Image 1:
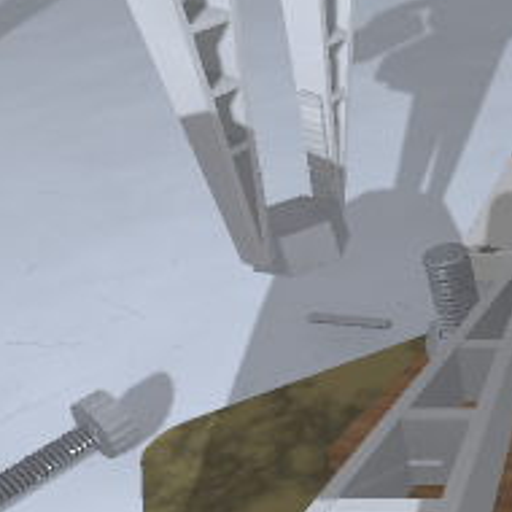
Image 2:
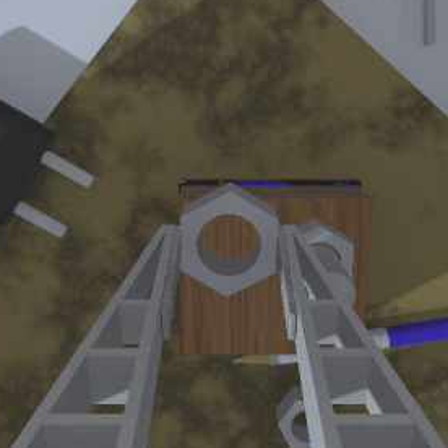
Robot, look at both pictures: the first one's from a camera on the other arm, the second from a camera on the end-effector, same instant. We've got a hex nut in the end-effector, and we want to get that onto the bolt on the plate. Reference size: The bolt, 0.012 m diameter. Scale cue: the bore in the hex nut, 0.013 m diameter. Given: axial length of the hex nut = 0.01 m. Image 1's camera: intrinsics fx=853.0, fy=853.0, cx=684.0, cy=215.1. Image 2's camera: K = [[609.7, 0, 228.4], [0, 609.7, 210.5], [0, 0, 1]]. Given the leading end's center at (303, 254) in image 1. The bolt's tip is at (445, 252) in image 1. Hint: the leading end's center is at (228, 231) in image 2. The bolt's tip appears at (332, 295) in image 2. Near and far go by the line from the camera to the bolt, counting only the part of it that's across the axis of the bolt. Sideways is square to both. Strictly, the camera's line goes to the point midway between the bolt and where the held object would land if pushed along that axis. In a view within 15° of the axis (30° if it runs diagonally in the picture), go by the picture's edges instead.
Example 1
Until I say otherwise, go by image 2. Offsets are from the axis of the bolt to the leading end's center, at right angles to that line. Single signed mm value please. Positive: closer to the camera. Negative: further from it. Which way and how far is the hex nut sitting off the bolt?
25.9

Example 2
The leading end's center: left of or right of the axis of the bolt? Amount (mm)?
left, 18.8 mm

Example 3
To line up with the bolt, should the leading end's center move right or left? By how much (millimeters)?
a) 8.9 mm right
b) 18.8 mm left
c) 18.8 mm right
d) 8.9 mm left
c
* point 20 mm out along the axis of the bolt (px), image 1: (428, 183)
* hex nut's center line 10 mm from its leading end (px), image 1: (291, 216)
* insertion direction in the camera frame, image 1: [0.08, 0.88, 0.46]
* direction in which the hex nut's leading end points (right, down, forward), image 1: [0.08, 0.88, 0.46]
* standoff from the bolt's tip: 12.0 mm
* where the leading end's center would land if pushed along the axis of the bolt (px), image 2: (228, 217)
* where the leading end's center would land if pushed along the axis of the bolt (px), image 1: (317, 297)
